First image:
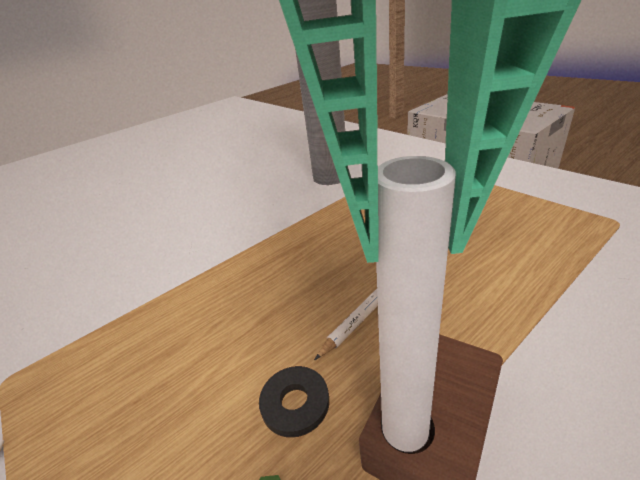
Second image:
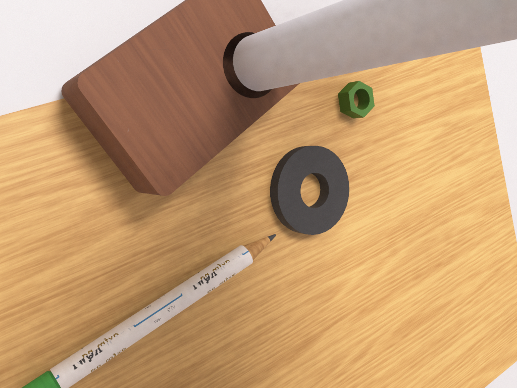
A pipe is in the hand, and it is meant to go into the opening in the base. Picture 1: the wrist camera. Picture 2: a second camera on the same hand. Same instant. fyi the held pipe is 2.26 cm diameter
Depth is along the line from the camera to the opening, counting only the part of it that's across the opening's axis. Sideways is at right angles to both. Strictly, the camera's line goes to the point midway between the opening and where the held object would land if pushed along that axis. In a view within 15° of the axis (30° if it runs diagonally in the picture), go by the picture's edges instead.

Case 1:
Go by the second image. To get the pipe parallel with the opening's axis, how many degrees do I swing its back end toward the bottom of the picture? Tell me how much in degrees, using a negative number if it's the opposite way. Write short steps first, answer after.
Leading end at (257, 63)
50 mm back along its center line: (335, 40)
If it were straight, that would be at (335, 40)
The difference has a component of 0.5 px toward the bottom of the picture
At about 3.11 px/mm, that's 0.5 / 3.11 = 0.2 mm
Its back end leans asin(0.2 / 50) = 0° that way
Answer: 0
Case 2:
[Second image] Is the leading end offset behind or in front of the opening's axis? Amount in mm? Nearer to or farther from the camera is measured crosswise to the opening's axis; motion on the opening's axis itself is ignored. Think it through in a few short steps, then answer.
The second image: leading end at (257, 63), opening at (251, 65)
The first image: leading end at (405, 427), opening at (407, 426)
Let g be the gap along the axis, d the offset away from the second image's camera, and s the offset downward in the second image
s ≈ -0.2 mm
In the second image it looks 2.5 mm out along the axis: 0.53 g + 0.85 d = 2.5
In the first image it looks -0.9 mm out along the axis: 0.47 g - 0.71 d + 0.52 s = -0.9
Solving: g = 1.4 mm, d = 2.1 mm
Answer: behind, 2.1 mm
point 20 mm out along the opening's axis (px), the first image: (408, 404)
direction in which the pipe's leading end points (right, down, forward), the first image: [0.12, 0.81, 0.57]
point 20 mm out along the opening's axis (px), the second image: (278, 57)
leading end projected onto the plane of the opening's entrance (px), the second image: (255, 63)
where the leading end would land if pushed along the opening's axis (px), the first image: (405, 429)
